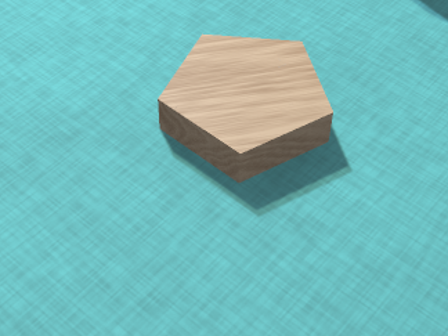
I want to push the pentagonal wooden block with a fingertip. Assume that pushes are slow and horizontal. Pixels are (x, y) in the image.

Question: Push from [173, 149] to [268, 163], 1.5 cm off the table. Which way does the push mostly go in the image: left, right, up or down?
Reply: right

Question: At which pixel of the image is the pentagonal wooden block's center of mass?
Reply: [246, 100]

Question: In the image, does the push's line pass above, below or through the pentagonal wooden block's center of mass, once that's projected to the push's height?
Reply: Below it

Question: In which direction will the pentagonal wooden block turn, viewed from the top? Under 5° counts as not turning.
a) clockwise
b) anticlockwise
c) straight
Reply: b
